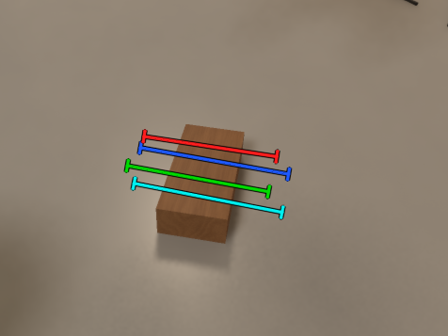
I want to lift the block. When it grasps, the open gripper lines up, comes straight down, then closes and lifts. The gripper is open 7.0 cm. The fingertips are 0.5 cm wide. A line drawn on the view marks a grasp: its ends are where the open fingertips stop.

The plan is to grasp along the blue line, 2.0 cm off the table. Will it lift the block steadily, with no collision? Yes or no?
No
